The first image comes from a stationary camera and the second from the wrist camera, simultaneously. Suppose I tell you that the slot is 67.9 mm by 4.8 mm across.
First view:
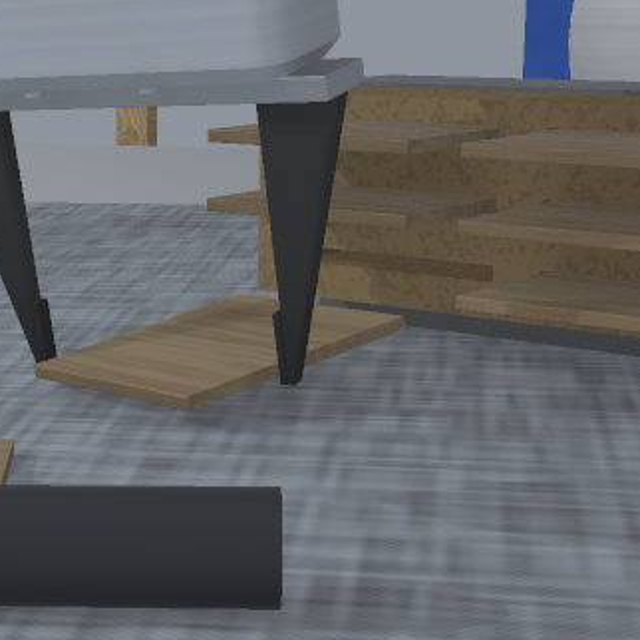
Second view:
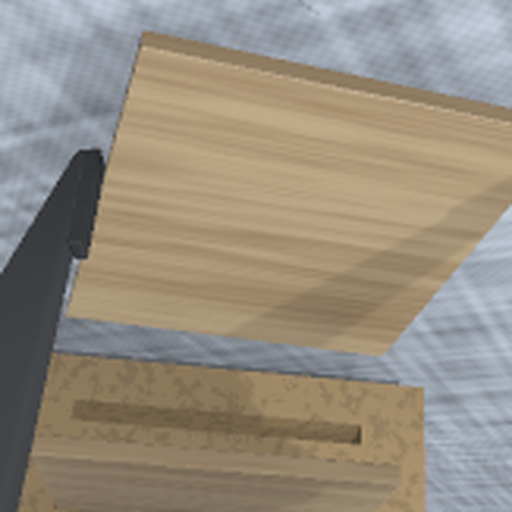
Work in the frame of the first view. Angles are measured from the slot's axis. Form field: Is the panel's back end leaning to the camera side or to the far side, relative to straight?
The back end leans 13° to the far side.
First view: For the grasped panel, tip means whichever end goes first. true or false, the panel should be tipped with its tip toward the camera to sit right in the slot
false
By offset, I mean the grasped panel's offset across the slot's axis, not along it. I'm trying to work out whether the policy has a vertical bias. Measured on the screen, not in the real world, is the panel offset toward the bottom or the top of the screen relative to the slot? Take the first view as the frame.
Bottom
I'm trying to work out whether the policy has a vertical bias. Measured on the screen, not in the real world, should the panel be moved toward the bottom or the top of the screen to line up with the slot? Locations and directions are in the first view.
Top
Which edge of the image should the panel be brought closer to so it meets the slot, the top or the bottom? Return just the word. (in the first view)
top
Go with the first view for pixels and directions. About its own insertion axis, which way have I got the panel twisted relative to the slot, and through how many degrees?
Counterclockwise, through 3 degrees.
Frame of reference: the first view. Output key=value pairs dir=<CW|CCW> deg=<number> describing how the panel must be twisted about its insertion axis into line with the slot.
dir=CW deg=3
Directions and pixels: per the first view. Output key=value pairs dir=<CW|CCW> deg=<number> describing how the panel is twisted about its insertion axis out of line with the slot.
dir=CCW deg=3
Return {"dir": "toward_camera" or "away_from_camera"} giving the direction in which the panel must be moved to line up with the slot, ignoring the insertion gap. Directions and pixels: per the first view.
{"dir": "toward_camera"}
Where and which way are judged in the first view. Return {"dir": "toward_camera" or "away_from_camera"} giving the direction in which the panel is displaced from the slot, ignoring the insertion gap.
{"dir": "away_from_camera"}
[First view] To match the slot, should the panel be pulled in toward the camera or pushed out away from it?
Pulled in
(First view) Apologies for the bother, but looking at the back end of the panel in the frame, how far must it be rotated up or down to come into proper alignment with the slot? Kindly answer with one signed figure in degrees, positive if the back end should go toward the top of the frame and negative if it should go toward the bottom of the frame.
+5°
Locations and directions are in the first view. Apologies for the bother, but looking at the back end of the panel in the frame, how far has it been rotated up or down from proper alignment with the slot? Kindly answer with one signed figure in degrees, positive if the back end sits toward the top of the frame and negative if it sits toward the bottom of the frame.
-5°
